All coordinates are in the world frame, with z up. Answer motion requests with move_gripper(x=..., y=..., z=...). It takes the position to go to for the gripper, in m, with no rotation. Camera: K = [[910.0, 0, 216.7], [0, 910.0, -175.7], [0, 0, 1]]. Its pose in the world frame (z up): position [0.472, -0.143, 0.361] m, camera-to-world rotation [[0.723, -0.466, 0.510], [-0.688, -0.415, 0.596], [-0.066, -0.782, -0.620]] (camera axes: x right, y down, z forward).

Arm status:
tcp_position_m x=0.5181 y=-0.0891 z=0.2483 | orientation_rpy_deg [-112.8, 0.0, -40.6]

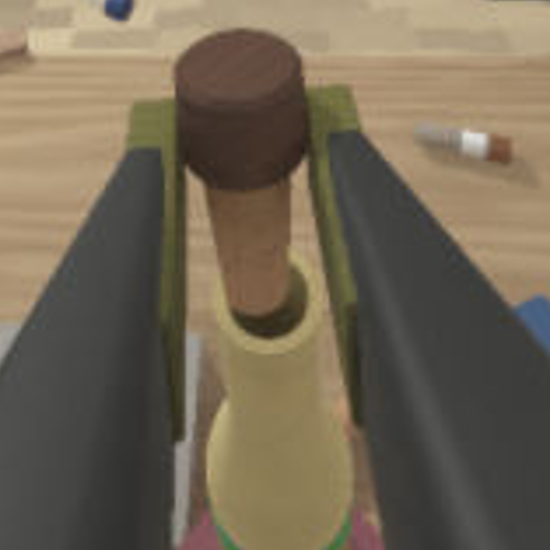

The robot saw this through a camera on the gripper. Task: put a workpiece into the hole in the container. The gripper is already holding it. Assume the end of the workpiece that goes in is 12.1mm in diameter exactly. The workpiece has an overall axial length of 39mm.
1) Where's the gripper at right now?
x=0.5181 y=-0.0891 z=0.2483
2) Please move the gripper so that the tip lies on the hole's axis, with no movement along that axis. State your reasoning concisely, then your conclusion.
Now at x=0.5181 y=-0.0891 z=0.2483
Move by x=0.0034 y=0.0014 z=0.0000
x: 0.5181 + 0.0034 = 0.5215
y: -0.0891 + 0.0014 = -0.0877
z: 0.2483 + 0.0000 = 0.2483
Final answer: move_gripper(x=0.5215, y=-0.0877, z=0.2483)
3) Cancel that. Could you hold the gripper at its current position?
move_gripper(x=0.5181, y=-0.0891, z=0.2483)
